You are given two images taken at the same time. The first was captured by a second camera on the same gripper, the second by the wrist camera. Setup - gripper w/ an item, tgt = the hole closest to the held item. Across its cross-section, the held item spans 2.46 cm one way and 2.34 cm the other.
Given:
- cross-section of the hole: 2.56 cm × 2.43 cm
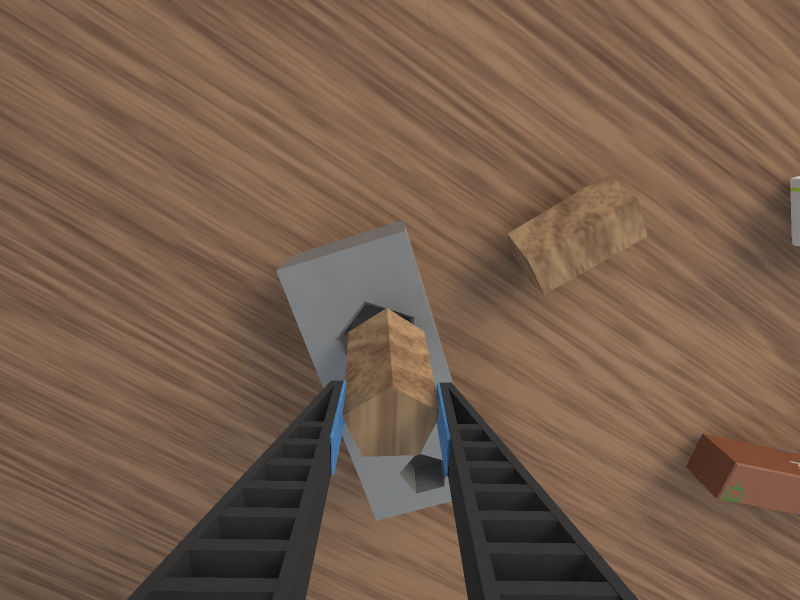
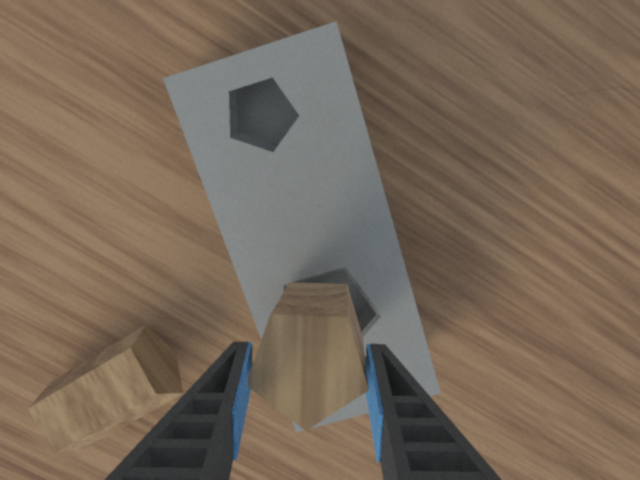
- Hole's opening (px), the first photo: (378, 341)
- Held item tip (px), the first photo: (386, 342)
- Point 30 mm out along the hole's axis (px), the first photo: (374, 383)
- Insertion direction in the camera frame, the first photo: [-0.01, -0.29, 0.96]
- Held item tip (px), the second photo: (317, 322)
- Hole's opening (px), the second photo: (327, 315)
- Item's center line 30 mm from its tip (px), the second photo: (310, 355)
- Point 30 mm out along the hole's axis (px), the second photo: (330, 372)
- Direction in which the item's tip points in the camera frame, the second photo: [0.05, -0.09, 0.99]
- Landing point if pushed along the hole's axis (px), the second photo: (317, 317)
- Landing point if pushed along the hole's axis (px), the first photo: (386, 338)
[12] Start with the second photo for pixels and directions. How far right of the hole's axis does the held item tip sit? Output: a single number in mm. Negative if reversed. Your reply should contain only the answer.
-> -2.8
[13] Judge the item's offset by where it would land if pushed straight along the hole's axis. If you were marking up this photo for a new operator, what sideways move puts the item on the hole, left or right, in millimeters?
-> Right, 2.8 mm
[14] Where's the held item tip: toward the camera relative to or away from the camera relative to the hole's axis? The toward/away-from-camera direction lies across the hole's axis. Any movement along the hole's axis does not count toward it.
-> Away
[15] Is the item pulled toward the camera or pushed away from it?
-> pushed
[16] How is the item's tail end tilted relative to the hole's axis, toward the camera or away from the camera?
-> Toward
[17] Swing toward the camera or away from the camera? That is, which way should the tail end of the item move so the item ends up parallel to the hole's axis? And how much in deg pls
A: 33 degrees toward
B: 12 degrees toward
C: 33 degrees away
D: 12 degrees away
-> D
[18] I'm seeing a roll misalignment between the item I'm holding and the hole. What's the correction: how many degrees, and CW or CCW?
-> 19° CCW
